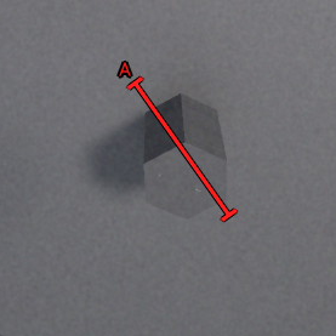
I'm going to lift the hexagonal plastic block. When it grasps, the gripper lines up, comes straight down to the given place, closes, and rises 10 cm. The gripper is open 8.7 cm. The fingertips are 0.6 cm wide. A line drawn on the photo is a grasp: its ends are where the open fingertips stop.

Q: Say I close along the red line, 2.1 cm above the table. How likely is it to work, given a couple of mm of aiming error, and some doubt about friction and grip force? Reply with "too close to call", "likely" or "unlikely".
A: likely
